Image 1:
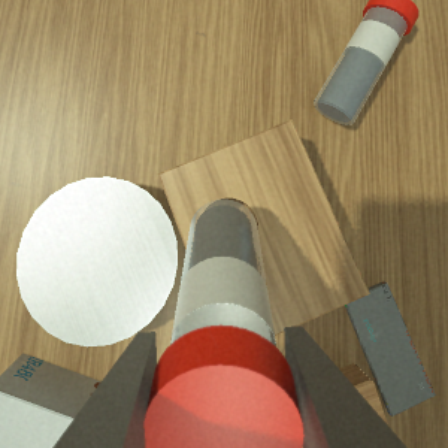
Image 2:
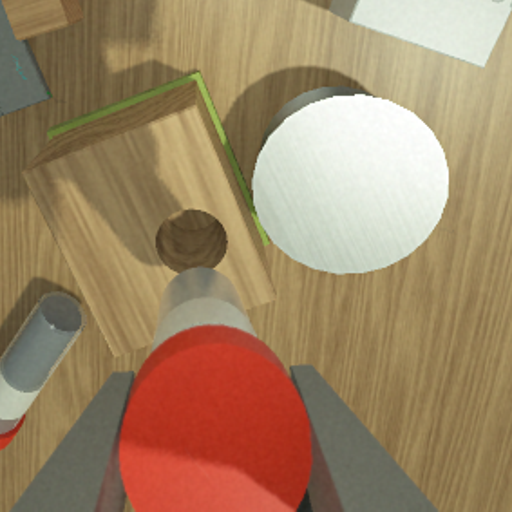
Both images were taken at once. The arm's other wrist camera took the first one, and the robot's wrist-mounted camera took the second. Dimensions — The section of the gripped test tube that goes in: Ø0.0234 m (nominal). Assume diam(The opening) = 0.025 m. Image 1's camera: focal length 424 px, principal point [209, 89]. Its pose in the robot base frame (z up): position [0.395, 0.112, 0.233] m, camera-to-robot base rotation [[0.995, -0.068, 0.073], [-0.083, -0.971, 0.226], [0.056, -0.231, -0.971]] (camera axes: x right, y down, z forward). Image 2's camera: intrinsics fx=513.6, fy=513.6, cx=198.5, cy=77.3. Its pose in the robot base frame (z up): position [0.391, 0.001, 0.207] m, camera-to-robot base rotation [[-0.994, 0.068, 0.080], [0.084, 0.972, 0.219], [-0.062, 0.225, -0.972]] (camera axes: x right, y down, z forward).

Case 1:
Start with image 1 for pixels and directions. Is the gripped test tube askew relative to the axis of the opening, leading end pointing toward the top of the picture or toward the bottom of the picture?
up

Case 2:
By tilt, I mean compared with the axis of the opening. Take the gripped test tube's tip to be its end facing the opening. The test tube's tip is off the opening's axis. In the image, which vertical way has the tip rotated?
Up

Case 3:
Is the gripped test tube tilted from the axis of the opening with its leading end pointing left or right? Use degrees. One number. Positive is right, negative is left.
1

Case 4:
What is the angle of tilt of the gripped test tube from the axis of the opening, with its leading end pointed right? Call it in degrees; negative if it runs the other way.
1

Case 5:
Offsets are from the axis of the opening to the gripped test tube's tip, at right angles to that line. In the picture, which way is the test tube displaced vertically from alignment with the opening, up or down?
Up

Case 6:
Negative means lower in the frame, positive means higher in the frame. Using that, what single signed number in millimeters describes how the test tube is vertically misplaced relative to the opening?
+3 mm

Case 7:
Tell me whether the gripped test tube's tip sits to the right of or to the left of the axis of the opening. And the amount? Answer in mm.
left, 3 mm

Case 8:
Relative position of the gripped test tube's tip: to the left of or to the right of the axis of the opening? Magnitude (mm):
left, 3 mm

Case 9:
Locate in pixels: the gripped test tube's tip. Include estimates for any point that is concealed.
[223, 229]

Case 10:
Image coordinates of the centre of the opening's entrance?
[228, 228]

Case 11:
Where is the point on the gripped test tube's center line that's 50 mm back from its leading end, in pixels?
[223, 336]

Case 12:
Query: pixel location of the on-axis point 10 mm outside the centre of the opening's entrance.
[229, 231]

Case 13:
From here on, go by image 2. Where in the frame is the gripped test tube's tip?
[200, 309]

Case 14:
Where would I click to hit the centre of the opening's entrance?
[191, 242]

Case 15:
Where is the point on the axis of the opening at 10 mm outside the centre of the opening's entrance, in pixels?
[191, 258]

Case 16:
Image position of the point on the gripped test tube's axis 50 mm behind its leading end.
[208, 380]

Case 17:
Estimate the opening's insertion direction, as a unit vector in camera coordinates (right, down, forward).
[0.00, -0.20, 0.98]

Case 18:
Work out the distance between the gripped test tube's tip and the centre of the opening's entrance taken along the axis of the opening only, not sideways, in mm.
32 mm

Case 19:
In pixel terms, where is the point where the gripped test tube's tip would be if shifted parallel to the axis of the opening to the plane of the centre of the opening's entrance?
[199, 250]

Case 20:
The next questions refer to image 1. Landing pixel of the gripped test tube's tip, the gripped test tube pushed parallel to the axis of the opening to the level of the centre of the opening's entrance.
[222, 220]
